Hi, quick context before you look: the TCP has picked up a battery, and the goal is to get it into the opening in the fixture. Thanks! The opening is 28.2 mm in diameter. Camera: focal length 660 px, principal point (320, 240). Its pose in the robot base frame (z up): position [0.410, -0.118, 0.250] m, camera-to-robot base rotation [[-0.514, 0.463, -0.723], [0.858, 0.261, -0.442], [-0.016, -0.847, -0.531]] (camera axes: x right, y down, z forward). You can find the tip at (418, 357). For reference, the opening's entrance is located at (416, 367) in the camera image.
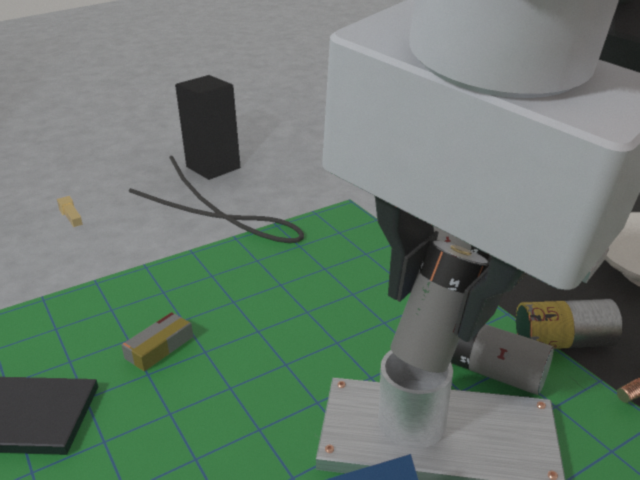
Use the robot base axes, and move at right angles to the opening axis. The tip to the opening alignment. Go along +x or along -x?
-x

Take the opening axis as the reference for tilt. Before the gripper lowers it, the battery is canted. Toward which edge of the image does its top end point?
Right

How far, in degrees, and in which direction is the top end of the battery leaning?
15.6° to the right

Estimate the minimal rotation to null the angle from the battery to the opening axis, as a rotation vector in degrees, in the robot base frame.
[8, 25, 0]

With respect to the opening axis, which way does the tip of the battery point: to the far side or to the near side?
Near side

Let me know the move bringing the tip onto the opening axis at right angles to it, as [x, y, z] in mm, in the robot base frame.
[-5.5, -2.5, 0.0]

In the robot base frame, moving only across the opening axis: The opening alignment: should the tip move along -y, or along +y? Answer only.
-y

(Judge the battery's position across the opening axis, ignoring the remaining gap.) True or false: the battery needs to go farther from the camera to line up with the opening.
True

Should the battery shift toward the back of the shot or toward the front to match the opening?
Toward the back

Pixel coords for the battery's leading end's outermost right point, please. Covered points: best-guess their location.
(447, 368)

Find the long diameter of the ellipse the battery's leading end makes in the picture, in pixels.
61 px

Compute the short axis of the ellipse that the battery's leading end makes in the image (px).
20 px

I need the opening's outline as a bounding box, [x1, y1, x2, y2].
[385, 346, 448, 390]

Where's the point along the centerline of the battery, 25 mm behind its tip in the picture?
(439, 305)

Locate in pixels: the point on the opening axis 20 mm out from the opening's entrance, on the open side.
(419, 333)

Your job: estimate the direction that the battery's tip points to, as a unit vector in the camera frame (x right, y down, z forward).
[-0.31, 0.92, 0.23]

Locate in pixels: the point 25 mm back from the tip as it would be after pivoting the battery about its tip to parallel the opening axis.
(422, 312)

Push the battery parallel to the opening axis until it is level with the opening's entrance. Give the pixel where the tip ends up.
(416, 377)
